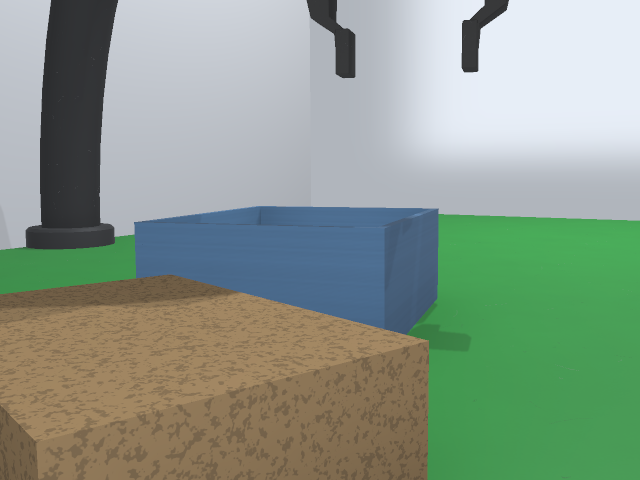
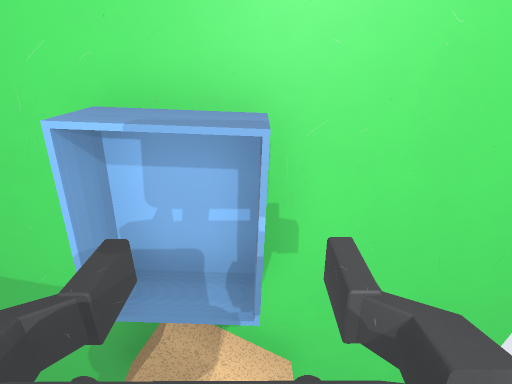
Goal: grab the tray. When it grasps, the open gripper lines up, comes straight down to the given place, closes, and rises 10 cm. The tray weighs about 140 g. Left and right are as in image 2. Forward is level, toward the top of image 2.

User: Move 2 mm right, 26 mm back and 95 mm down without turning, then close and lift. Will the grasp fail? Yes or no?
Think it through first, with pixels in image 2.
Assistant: Open fingertips: (198, 206) and (294, 205)
Their height above the table: 38 mm
Way in: clear.
The fingers overlap it by 18 mm from their tips.
Width at the pads: 4 mm
Once gripped, the pads press on it head-on.
Weight: about 140 g
Center of mass: (179, 212), 60 mm horizontally from the middle of where it's gripped
The pads can hold that.
Answer: No

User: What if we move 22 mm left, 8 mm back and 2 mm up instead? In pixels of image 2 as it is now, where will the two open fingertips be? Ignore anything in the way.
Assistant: (66, 285) and (255, 283)

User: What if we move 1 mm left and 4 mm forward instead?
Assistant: (130, 250) and (324, 249)
